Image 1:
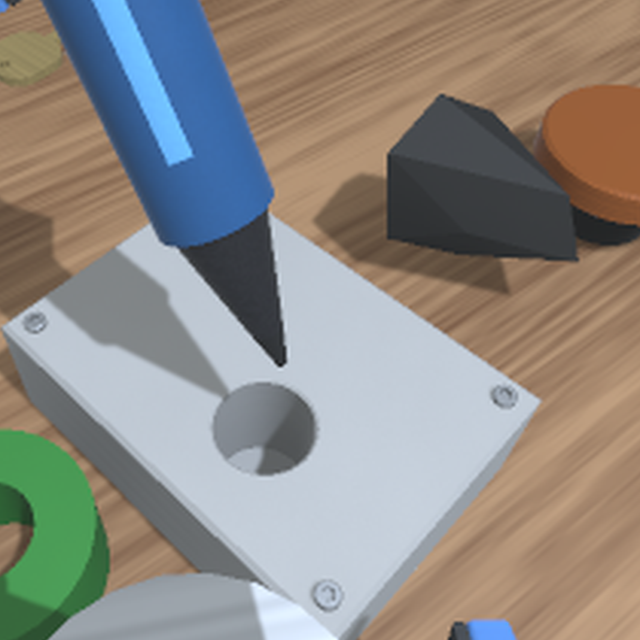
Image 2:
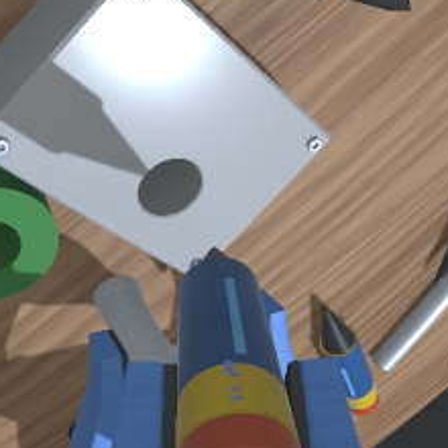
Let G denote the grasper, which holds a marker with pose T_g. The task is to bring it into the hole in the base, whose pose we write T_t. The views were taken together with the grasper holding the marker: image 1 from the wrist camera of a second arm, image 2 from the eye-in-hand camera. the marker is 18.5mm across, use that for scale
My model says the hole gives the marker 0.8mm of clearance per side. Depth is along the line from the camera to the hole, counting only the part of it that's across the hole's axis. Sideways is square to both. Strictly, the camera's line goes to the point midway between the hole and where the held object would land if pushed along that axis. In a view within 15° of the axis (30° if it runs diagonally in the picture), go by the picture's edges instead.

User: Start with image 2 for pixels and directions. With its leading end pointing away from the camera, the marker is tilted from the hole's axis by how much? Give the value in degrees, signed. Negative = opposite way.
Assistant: 29
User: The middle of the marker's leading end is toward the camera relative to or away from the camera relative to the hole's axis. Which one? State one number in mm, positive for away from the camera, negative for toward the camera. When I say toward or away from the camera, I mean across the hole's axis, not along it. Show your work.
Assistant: Image 2: leading end at [213, 250], hole at [170, 188]
Image 1: leading end at [282, 363], hole at [264, 425]
Let g be the gap along the axis, d the offset away from image 2's camera, and s the offset to the right in image 2
s ≈ 0.5 mm
In image 2 it looks 20.1 mm out along the axis: 0.66 g + 0.76 d = 20.1
In image 1 it looks 10.3 mm out along the axis: 0.47 g - 0.74 d + 0.47 s = 10.3
Solving: g = 26.6 mm, d = 3.3 mm
Answer: 3.3
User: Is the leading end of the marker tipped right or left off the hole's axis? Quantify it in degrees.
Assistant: right, 9°
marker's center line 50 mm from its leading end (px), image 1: [157, 82]
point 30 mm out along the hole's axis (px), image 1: [269, 337]
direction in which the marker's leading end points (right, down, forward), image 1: [0.36, 0.80, 0.47]
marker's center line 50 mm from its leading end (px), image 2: [224, 335]
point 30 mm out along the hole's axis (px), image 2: [212, 251]
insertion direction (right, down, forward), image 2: [-0.37, -0.43, 0.82]
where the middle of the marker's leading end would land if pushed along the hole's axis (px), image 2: [177, 195]
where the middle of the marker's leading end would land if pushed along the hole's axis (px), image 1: [275, 438]
